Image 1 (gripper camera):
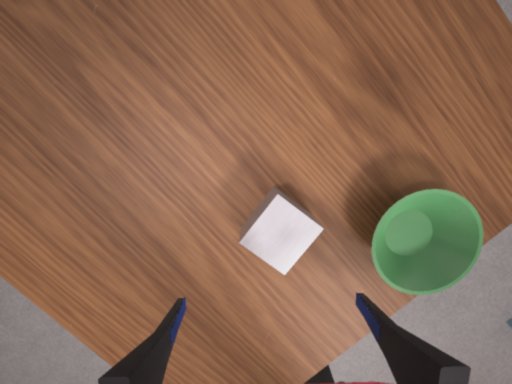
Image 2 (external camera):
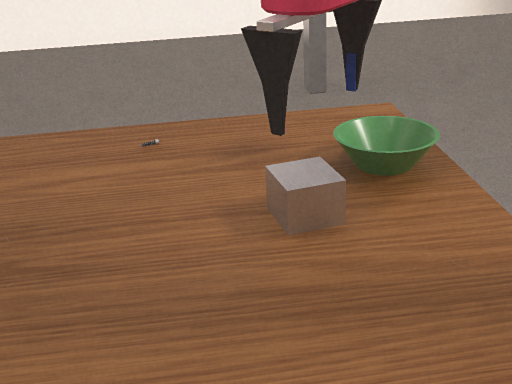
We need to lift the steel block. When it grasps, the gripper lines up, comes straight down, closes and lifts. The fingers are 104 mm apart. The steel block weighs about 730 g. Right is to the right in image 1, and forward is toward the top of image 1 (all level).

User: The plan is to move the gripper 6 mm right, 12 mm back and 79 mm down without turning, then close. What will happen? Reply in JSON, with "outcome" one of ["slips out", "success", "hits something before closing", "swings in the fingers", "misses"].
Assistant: {"outcome": "slips out"}

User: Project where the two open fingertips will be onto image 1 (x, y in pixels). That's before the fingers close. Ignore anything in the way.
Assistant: (214, 262) and (327, 259)

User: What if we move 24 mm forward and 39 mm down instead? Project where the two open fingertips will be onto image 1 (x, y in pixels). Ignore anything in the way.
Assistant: (197, 241) and (337, 238)

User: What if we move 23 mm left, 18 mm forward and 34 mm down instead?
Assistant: (164, 252) and (307, 248)
